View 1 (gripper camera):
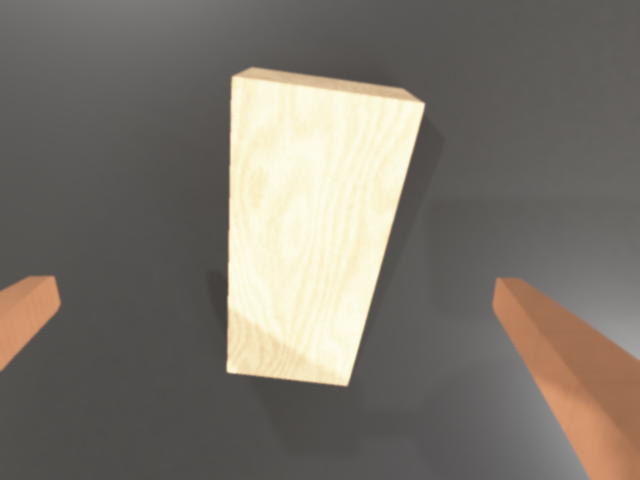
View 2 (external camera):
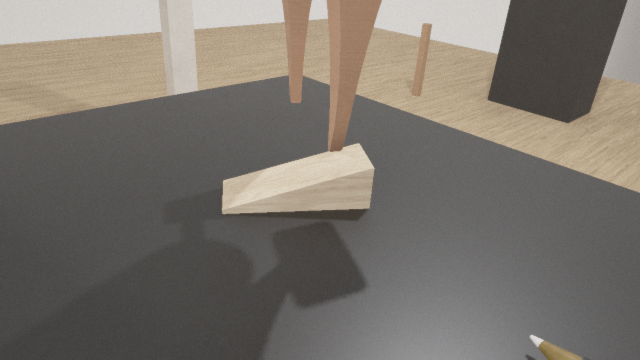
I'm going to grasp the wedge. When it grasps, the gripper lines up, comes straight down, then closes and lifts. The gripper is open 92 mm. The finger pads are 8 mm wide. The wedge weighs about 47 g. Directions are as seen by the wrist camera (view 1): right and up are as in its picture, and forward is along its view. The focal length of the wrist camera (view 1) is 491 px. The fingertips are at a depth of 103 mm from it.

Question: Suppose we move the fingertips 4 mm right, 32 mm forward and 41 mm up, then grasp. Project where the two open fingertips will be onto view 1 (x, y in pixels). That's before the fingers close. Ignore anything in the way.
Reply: (132, 129) and (466, 129)

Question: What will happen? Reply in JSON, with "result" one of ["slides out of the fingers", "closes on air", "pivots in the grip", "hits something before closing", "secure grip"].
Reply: {"result": "secure grip"}
